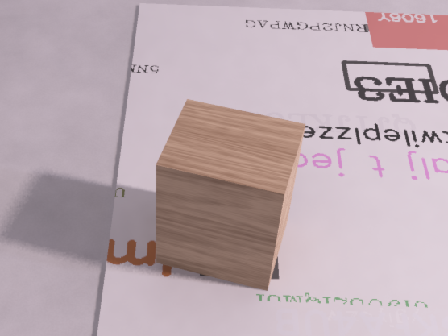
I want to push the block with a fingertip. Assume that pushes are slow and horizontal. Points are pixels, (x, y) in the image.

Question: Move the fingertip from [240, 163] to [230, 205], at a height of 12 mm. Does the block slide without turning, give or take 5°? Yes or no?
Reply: Yes
